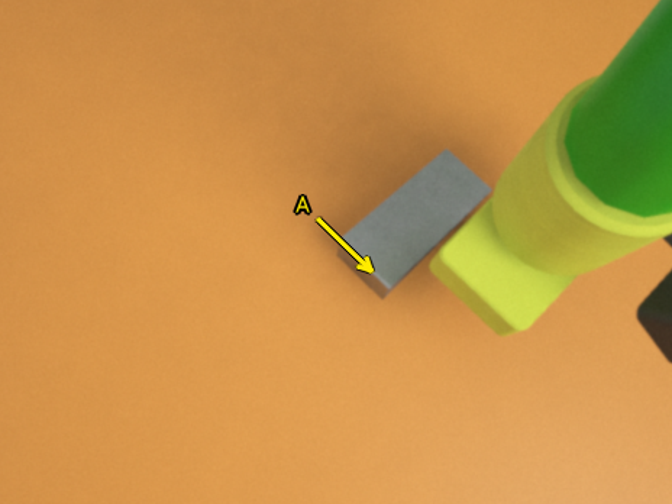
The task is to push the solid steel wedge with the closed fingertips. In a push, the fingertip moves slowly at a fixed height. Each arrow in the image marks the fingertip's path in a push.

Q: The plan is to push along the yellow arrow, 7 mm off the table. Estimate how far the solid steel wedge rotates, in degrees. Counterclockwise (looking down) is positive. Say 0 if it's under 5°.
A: 24
